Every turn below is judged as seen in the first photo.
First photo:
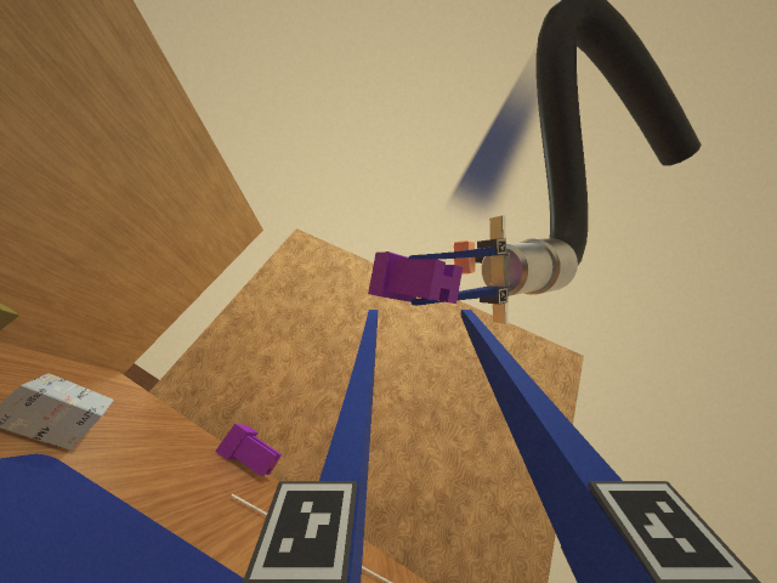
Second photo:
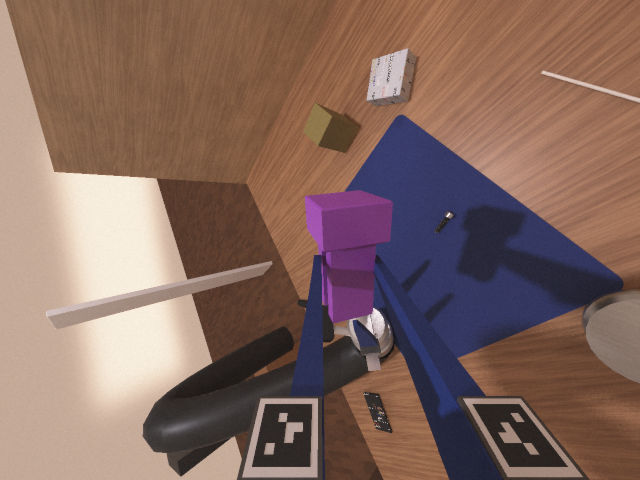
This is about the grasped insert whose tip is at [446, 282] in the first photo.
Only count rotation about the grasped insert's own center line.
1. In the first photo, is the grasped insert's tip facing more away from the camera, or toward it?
toward
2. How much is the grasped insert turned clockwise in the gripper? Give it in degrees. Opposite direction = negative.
16
